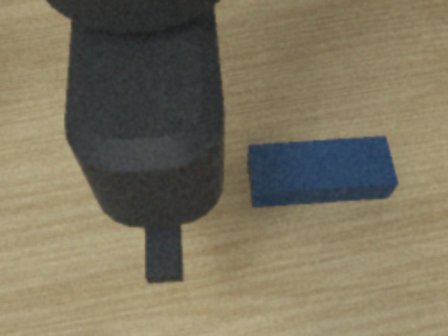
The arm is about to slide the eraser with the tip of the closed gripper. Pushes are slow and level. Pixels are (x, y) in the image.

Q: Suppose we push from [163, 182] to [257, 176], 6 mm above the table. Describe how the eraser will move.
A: It slides along with almost no turn.
